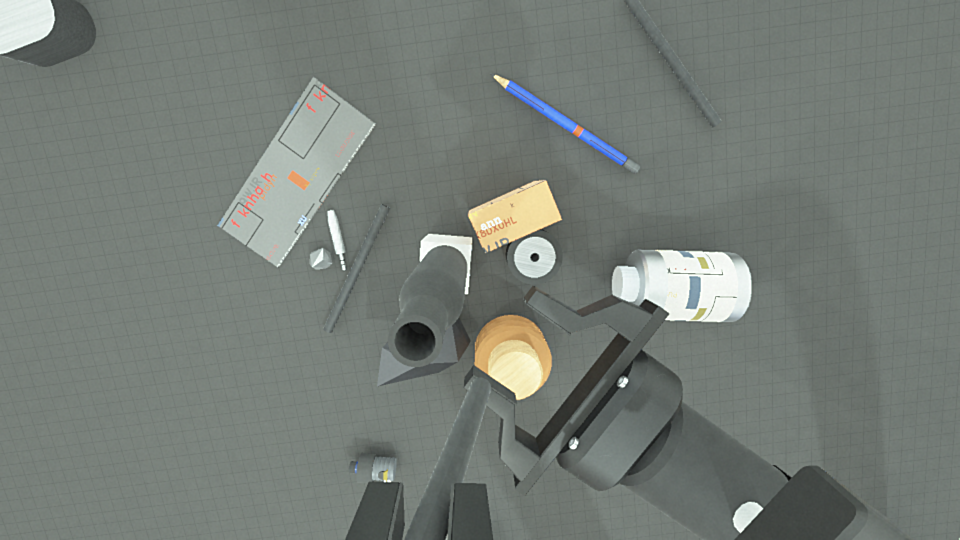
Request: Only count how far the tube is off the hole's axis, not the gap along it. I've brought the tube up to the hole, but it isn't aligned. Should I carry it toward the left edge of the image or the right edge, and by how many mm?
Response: The left edge, 26.5 mm
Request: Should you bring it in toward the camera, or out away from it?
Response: In toward the camera
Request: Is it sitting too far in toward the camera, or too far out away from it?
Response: Too far out away from it
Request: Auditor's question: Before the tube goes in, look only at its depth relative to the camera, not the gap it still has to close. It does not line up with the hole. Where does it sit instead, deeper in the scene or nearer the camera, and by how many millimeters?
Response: Deeper in the scene, 13.6 mm
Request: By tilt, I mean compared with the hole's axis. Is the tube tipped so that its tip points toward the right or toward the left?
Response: Its tip points toward the right.
